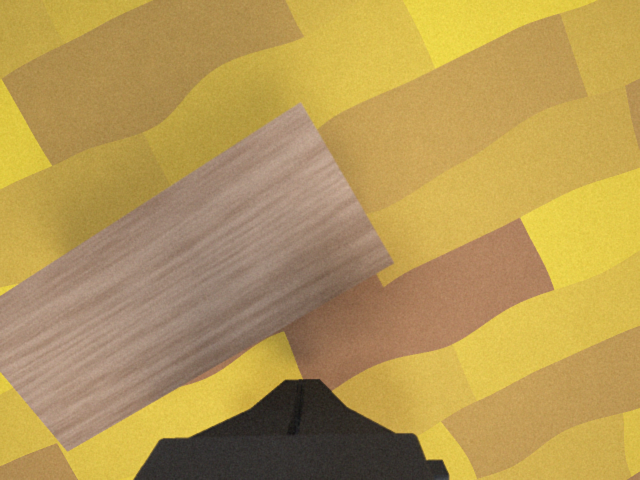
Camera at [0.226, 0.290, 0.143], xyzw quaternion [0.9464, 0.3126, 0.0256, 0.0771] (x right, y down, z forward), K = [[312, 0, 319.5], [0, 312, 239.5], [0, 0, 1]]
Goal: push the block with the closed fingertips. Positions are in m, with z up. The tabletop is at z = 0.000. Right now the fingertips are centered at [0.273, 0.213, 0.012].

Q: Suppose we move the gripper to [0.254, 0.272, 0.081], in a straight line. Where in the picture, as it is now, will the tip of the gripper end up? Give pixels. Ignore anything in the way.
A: [374, 338]

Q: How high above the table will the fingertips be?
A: 0.081 m

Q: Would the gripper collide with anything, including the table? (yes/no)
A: no
